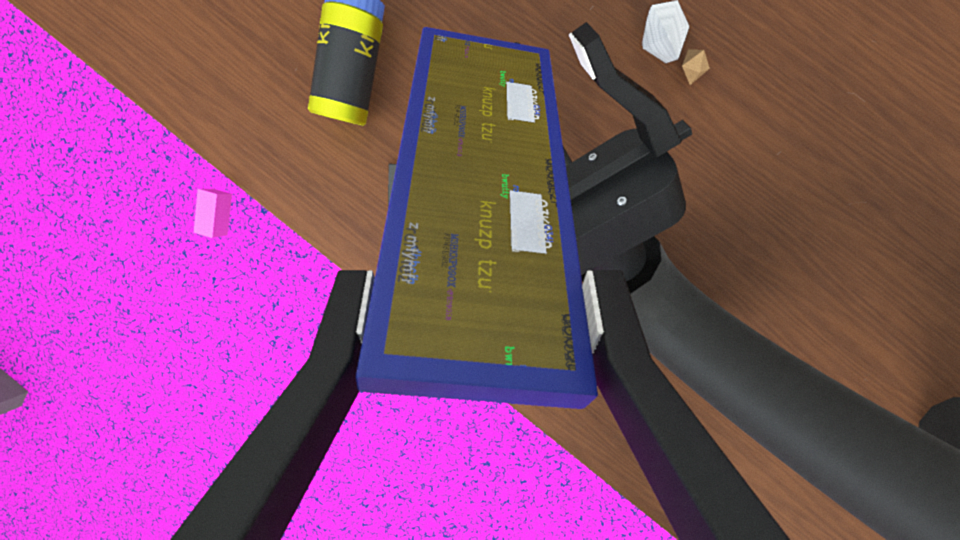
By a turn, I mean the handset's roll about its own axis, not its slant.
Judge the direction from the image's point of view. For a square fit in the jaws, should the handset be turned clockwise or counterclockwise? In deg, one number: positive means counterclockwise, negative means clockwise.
10
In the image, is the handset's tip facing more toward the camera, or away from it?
away
